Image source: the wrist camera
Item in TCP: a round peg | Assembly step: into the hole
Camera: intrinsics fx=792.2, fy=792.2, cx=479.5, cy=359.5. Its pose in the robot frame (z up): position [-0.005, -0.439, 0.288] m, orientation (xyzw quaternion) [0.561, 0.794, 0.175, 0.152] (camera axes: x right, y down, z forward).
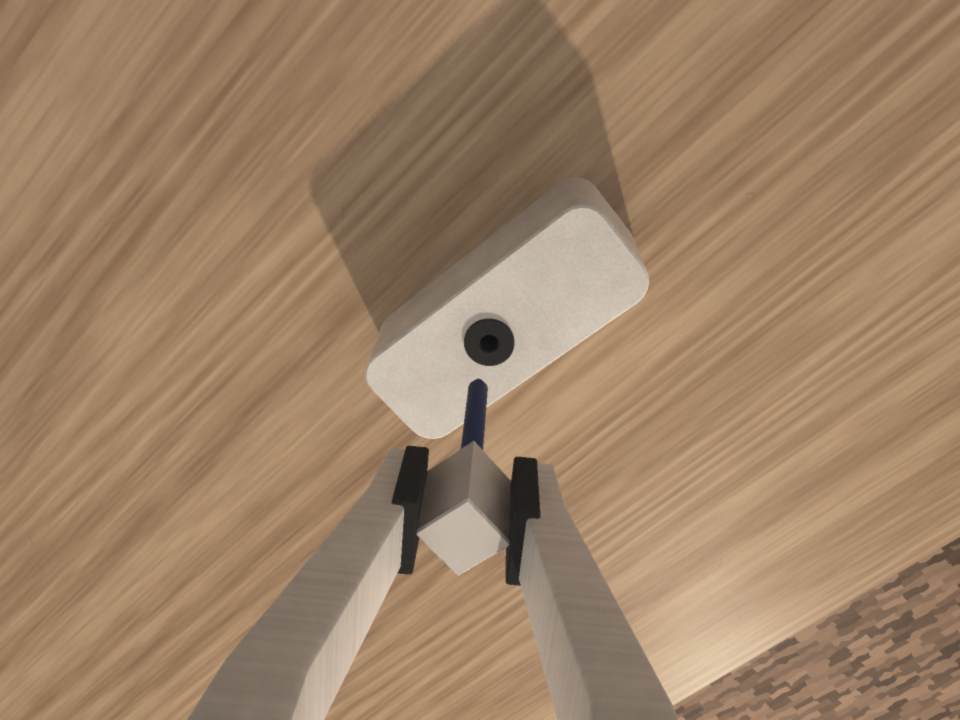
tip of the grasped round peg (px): (478, 383)
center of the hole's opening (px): (489, 343)
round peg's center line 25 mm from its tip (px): (474, 426)
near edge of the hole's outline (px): (489, 335)
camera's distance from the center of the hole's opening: 27.6 cm
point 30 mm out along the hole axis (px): (485, 384)
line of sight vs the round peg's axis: 28°
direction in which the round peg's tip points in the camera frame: [0.05, -0.45, 0.89]
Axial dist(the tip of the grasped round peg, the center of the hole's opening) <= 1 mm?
no
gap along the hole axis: 37 mm
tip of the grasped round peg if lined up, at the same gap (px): (484, 395)
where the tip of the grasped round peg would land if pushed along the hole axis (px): (483, 332)
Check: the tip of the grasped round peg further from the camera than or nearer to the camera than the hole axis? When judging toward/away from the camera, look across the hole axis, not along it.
nearer
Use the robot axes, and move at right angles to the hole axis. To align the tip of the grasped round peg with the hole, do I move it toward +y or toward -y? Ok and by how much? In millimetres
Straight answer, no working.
3 mm +y
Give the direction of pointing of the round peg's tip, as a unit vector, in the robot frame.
[0.00, 0.00, -1.00]
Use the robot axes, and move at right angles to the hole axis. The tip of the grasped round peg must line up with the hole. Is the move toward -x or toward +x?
+x
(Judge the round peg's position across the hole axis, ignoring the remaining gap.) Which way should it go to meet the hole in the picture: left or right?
Right
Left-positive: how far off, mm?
2 mm
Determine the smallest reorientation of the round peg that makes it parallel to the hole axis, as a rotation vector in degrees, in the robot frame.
[0, 0, 0]
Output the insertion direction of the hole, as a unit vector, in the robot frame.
[0.00, 0.00, -1.00]
